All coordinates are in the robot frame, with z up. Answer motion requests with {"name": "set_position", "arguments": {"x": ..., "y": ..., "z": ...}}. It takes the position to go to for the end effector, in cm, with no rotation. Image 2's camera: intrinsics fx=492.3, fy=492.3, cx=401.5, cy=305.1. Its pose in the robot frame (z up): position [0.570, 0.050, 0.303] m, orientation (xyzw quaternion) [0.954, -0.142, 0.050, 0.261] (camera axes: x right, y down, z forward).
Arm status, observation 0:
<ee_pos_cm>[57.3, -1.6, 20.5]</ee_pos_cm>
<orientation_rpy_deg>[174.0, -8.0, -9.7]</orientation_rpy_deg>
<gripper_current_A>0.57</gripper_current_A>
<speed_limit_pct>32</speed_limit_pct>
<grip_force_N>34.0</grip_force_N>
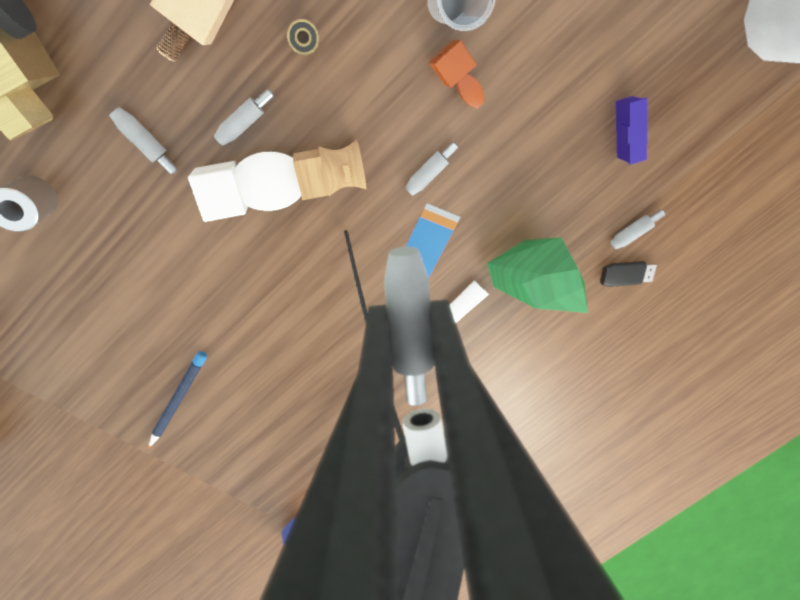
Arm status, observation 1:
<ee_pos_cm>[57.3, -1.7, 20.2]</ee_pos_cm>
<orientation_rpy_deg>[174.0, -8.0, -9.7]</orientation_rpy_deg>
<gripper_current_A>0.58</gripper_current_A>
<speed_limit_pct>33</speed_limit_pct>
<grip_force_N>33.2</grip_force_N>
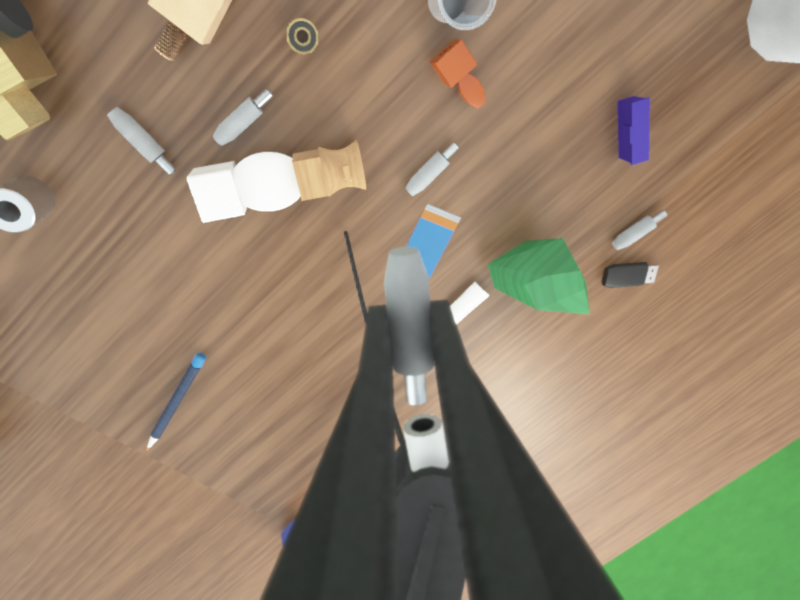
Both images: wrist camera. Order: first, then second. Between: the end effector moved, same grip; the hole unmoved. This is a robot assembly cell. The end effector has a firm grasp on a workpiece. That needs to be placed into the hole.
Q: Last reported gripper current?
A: 0.58 A

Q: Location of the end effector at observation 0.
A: [57.3, -1.6, 20.5]
